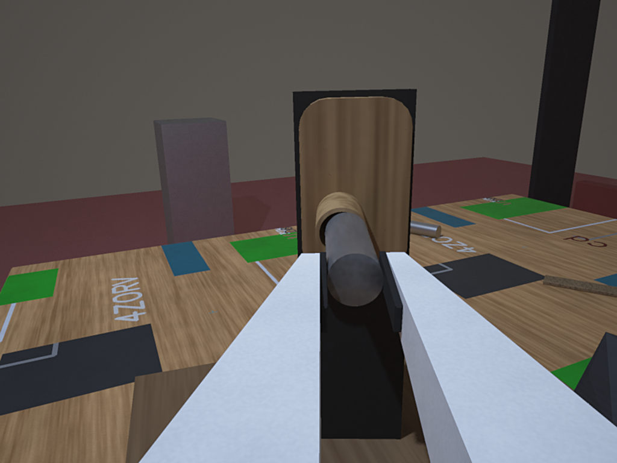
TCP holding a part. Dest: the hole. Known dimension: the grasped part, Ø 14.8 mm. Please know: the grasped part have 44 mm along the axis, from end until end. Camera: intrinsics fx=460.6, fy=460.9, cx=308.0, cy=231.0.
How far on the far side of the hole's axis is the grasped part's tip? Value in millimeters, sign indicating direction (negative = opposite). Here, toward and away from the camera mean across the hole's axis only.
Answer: 0.0
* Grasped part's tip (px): (346, 232)
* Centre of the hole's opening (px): (341, 233)
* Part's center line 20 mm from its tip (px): (349, 250)
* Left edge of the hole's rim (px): (319, 235)
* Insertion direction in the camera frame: [0.04, -0.30, 0.95]
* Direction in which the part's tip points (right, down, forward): [0.02, -0.28, 0.96]
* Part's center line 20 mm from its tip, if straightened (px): (348, 252)
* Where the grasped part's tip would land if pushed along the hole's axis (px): (346, 232)
